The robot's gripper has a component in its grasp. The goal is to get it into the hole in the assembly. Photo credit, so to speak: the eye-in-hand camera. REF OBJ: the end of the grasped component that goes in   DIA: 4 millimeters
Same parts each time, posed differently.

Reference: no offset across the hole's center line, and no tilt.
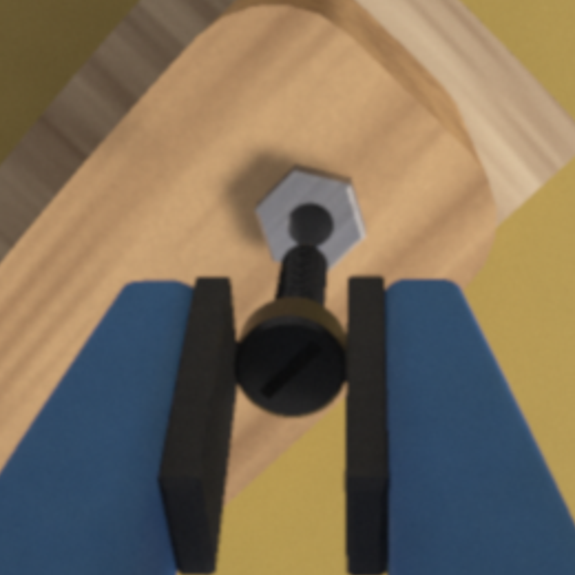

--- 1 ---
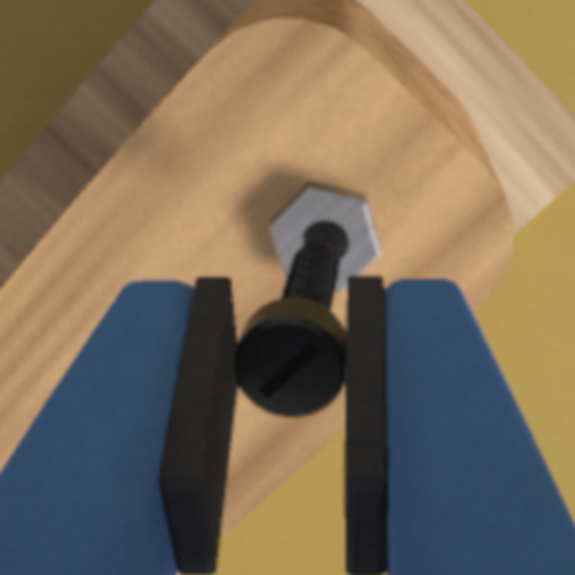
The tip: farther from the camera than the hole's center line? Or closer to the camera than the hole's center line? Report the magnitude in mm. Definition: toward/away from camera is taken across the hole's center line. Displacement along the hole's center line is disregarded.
Closer, 1 mm
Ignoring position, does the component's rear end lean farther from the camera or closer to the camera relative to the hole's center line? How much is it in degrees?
Farther, 1 deg
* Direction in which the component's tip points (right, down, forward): [0.05, -0.49, 0.87]
